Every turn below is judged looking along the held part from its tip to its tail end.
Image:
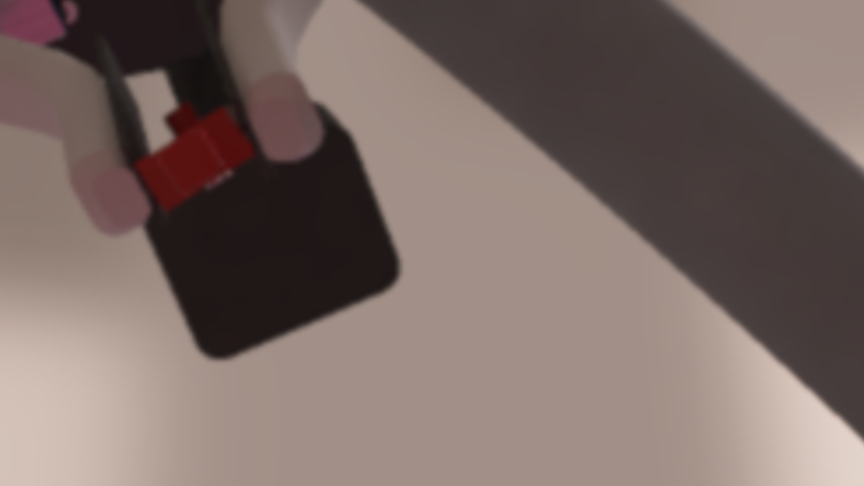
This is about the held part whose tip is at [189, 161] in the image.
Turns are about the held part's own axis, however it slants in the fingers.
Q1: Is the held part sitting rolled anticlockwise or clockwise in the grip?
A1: Anticlockwise
